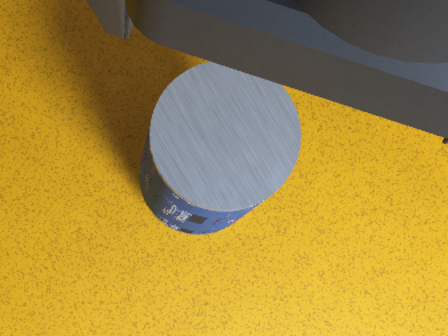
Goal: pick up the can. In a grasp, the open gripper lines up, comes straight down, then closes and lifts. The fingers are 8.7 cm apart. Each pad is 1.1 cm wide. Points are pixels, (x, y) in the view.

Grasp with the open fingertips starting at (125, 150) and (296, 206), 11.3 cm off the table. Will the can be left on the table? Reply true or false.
true
